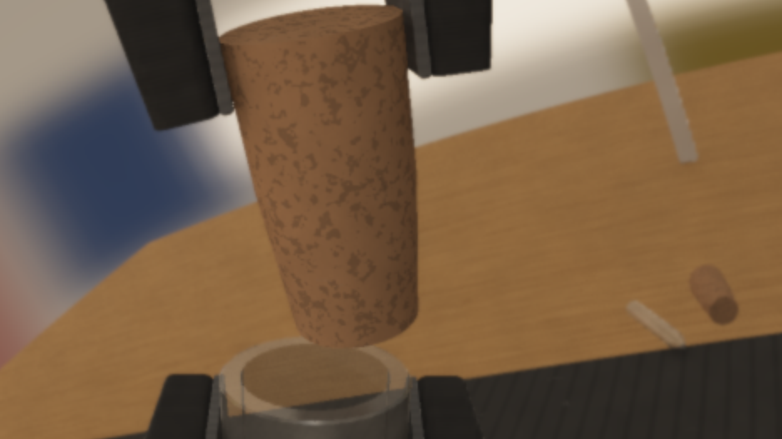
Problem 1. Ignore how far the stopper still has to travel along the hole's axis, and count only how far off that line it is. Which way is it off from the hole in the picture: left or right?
Right
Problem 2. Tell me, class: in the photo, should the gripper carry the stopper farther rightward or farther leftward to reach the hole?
It should carry it farther leftward.
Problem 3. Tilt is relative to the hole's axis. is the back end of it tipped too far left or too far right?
left
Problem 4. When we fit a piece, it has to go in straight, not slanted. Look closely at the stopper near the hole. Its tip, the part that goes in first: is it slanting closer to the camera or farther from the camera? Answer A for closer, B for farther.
B
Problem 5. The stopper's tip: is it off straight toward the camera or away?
Away, by 8.2°.
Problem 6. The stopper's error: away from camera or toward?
Away from the camera.
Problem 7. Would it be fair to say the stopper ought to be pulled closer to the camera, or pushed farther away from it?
pulled
